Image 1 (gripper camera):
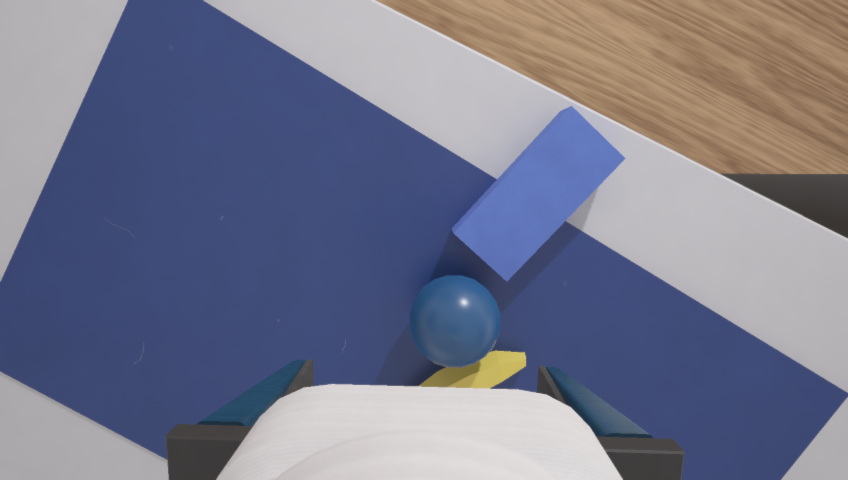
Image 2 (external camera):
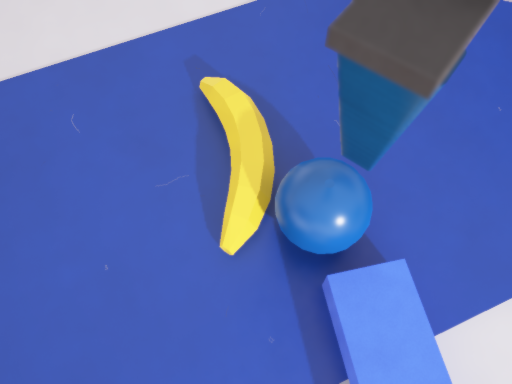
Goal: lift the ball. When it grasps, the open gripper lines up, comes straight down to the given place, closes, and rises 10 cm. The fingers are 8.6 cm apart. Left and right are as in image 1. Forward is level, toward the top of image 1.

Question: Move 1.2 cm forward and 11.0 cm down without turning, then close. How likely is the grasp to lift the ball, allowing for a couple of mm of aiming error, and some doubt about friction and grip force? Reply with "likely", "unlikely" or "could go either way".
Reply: unlikely

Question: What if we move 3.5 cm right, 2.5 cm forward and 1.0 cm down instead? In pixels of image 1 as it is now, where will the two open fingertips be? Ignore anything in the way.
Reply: [405, 303] and [622, 309]

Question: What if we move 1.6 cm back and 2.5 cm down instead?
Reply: [329, 381] and [522, 387]

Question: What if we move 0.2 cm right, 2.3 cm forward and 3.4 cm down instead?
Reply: [335, 292] and [524, 297]
